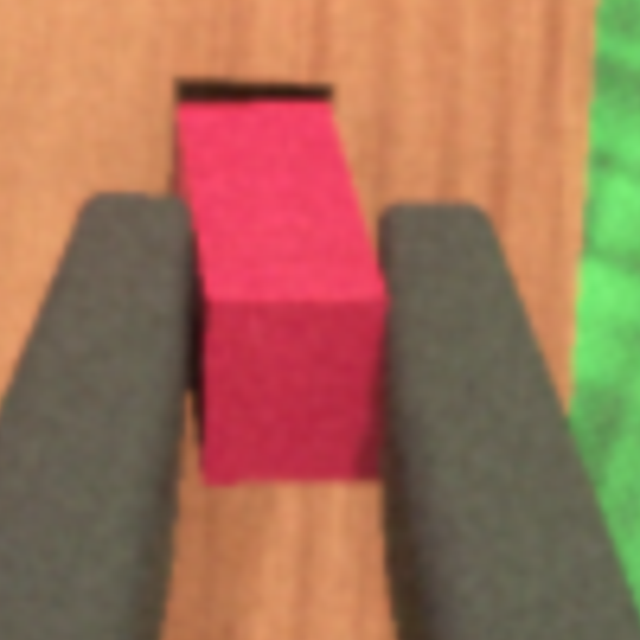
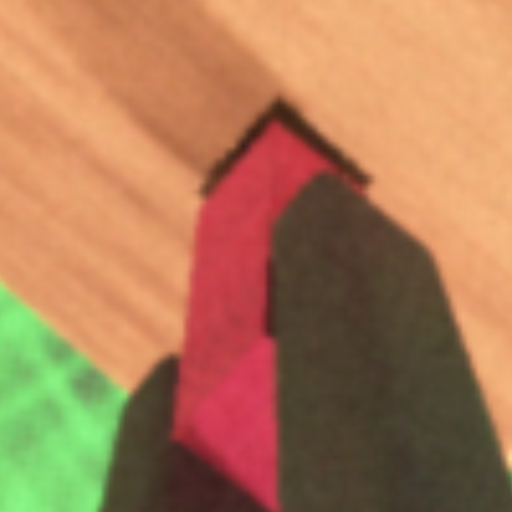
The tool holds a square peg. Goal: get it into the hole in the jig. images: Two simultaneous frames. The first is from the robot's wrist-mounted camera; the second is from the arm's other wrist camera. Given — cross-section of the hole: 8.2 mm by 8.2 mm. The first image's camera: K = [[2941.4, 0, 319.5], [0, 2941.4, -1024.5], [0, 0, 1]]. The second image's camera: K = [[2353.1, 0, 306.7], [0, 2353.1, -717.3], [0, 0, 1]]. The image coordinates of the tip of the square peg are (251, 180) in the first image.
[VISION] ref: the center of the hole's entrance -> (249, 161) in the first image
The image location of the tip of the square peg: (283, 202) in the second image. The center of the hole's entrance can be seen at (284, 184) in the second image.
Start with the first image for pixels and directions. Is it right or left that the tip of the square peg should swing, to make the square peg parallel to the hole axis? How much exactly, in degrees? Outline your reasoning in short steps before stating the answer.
Tip at (251, 180)
20 mm back along its center line: (285, 348)
If it were straight, that would be at (254, 365)
The difference has a component of 31.9 px right
At about 21.99 px/mm, that's 31.9 / 21.99 = 1.5 mm
Its back end leans asin(1.5 / 20) = 4° that way, so its tip points left
So: Right, 4 degrees
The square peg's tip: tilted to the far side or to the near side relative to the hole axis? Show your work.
If it were straight, the square peg would be seen about 23° from end-on
It's seen about 21° from end-on
Its back end leans 23 - 21 = 2° to the near side, so its tip points to the far side
So: Far side
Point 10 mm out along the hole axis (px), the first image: (250, 243)
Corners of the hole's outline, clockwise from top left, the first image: (177, 79), (331, 88), (321, 242), (167, 234)
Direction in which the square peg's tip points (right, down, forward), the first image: [-0.10, 0.03, 0.99]
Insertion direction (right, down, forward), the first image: [-0.03, -0.01, 1.00]
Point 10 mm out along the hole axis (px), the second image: (283, 252)
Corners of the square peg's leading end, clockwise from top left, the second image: (274, 120), (369, 194), (291, 283), (197, 209)
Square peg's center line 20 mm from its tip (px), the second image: (275, 382)
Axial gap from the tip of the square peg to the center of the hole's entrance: 2.6 mm
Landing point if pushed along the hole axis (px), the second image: (283, 185)
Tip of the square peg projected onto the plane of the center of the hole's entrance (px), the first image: (251, 160)
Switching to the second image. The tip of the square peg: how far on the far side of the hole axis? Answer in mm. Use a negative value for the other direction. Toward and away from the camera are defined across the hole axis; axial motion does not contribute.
0.1
